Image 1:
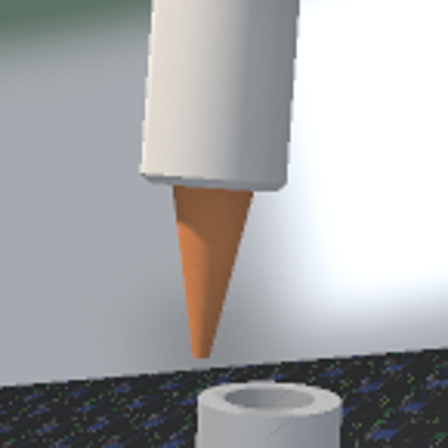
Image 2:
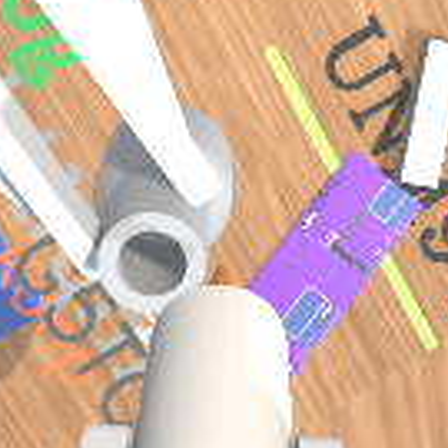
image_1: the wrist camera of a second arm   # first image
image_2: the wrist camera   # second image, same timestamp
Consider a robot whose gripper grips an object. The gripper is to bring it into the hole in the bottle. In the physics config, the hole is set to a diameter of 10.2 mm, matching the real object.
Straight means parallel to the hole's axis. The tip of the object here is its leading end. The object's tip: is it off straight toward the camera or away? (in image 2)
Toward, by 2°.

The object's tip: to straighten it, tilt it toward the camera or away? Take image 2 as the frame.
Away, by 2°.

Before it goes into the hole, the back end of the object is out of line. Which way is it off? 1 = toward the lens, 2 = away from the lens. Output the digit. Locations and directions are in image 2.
2

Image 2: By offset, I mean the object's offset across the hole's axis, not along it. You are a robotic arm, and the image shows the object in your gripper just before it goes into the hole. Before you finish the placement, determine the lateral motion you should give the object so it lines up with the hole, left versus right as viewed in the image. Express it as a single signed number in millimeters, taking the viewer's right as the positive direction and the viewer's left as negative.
-10.2 mm

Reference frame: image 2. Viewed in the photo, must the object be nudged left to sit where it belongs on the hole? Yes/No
Yes

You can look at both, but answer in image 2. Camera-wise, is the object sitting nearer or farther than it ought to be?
nearer

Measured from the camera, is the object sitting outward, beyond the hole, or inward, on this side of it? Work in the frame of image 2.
Inward

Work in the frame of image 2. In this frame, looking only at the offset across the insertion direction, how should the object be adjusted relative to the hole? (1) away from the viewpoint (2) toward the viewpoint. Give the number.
1
